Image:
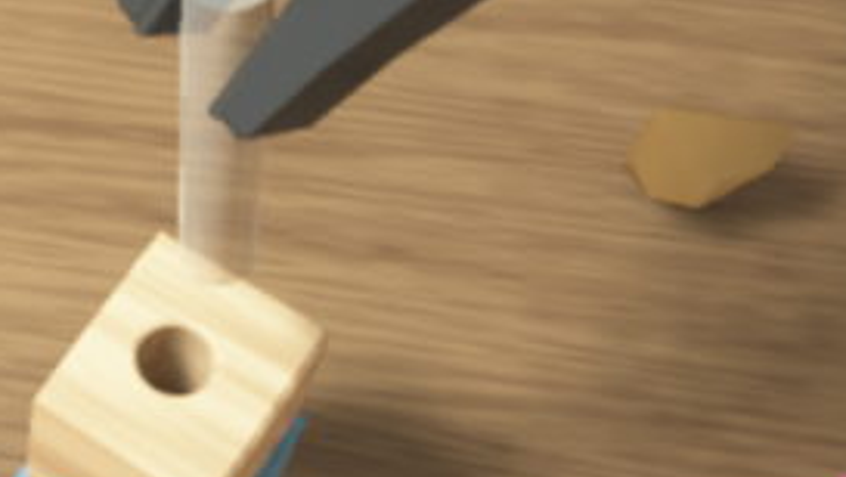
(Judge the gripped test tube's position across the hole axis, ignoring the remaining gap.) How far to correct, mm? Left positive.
2 mm

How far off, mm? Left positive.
-2 mm

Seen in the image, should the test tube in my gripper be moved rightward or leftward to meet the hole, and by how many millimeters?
Leftward, 2 mm

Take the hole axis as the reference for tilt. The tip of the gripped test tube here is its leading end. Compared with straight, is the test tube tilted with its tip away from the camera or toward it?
It's tilted with its tip toward the camera.

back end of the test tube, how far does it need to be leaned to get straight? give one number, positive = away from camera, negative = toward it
-7°

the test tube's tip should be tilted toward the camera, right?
no

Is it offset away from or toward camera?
Away

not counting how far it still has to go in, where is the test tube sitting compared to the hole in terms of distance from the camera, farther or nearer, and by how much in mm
farther, 1 mm

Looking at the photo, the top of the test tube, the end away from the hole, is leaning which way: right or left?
left

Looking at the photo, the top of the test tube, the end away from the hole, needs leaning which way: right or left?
right
